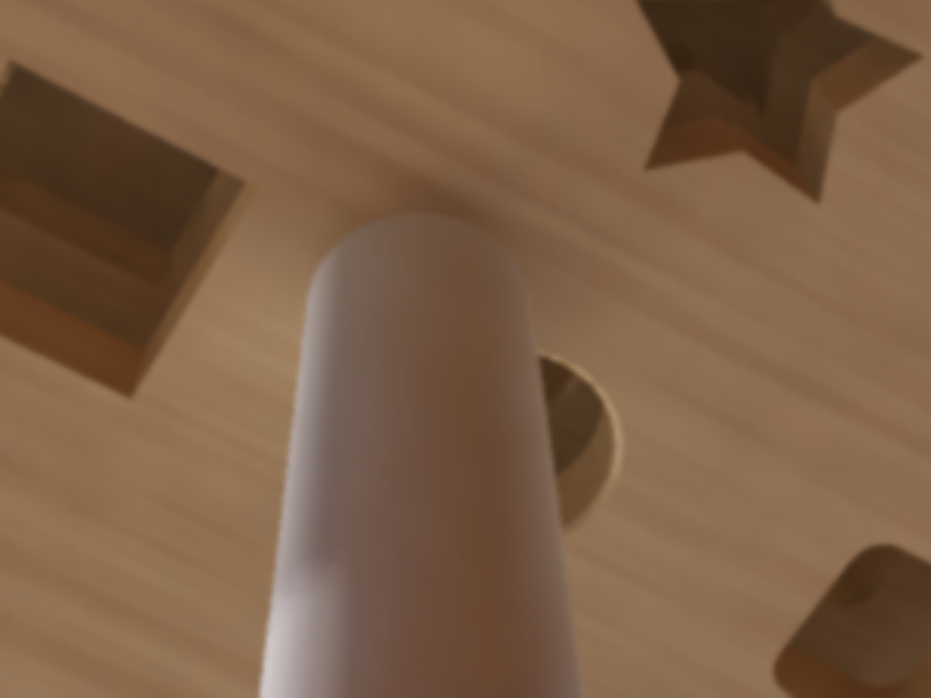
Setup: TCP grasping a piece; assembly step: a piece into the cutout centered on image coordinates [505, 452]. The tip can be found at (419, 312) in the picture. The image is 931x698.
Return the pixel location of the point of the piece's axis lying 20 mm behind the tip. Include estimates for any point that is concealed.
(420, 472)

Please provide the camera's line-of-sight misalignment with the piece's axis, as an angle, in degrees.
32

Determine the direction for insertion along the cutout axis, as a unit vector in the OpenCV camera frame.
[-0.03, -0.28, 0.96]

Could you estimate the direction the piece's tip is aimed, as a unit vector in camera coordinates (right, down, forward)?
[-0.01, -0.32, 0.95]

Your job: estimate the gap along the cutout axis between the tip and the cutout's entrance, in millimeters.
0.5

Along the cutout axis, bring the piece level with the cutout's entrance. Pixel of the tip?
(419, 309)

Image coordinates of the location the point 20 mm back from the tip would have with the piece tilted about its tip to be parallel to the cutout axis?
(427, 461)

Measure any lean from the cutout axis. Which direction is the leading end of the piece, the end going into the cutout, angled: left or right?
right

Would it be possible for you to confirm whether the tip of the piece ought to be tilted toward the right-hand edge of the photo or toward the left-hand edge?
It ought to be tilted toward the left-hand edge.

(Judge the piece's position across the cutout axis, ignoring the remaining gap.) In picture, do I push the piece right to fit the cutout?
Yes

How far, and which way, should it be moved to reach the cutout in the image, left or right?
5.8 mm right

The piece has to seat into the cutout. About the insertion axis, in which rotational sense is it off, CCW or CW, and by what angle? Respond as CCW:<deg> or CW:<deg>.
CCW:31

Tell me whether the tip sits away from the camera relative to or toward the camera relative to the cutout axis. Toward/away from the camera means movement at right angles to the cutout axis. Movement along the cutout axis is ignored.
Toward

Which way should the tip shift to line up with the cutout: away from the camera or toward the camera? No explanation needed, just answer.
Away

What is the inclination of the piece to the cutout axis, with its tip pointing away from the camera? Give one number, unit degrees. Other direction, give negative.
-2

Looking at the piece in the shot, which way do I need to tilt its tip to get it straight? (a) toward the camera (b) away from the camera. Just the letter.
b
